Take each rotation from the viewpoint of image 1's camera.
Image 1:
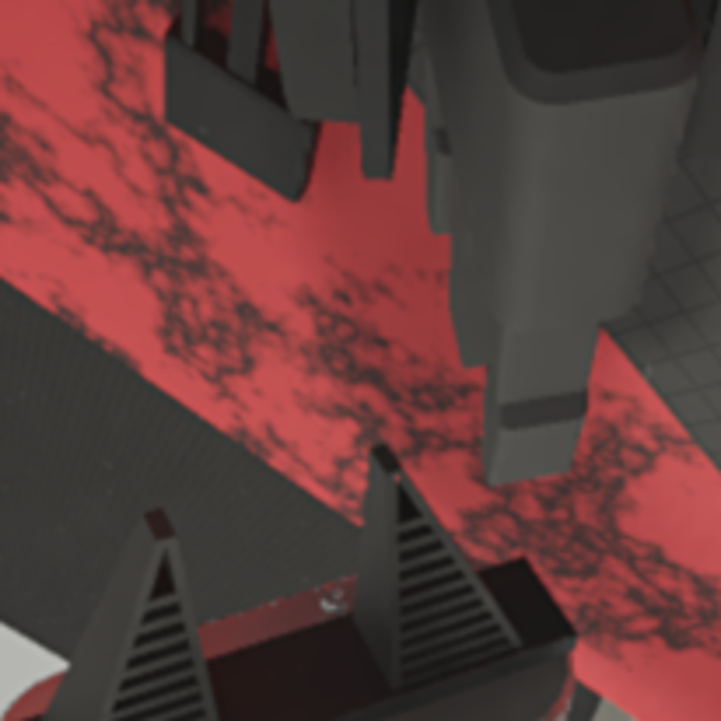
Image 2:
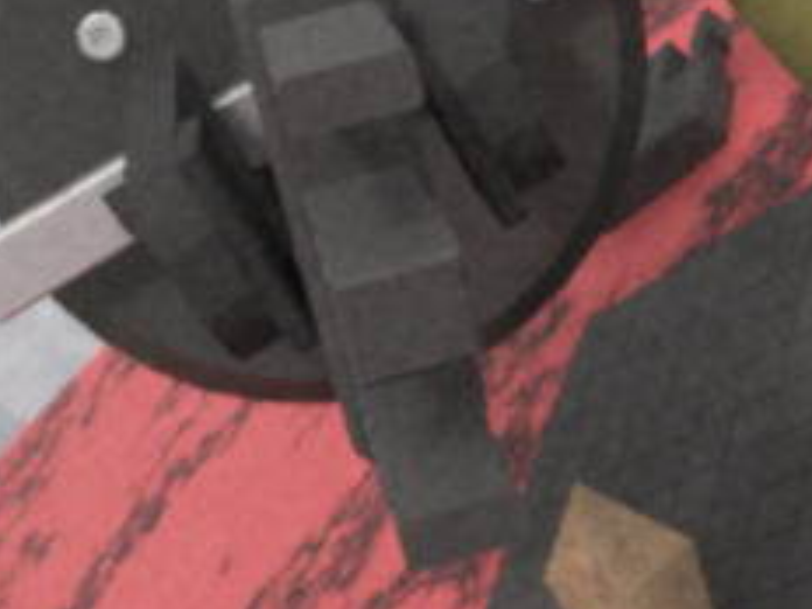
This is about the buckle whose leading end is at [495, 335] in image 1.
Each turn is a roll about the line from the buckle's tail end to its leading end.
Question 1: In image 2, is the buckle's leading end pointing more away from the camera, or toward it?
toward
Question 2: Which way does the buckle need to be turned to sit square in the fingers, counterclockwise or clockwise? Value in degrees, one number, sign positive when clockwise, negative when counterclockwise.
+17
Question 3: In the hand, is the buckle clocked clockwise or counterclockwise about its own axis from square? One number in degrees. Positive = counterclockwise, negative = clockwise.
+17
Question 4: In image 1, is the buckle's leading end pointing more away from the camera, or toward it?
away
